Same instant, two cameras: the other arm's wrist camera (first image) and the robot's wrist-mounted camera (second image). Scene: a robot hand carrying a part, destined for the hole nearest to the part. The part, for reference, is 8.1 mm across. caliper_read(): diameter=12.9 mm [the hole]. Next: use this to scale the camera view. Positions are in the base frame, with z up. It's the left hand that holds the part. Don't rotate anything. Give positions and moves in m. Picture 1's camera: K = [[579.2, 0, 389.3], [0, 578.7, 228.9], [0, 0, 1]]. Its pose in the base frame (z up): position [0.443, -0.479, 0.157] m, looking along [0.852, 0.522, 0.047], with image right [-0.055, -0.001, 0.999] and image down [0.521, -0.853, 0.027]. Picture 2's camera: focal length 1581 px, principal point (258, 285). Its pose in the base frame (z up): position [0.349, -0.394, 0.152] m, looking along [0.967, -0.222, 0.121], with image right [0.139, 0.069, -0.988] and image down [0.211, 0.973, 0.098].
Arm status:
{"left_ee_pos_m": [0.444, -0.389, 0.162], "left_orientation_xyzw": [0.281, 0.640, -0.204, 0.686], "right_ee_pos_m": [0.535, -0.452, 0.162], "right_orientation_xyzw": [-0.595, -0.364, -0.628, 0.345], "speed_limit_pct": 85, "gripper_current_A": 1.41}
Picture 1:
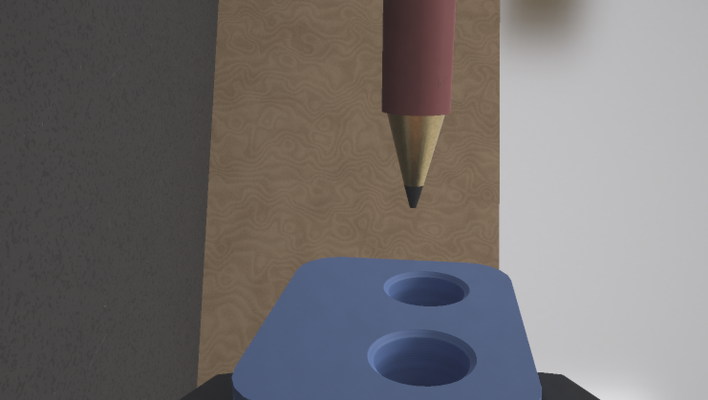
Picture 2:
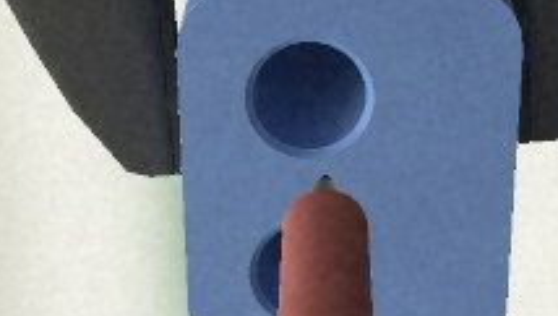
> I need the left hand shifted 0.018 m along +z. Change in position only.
[0.000, 0.000, 0.018]
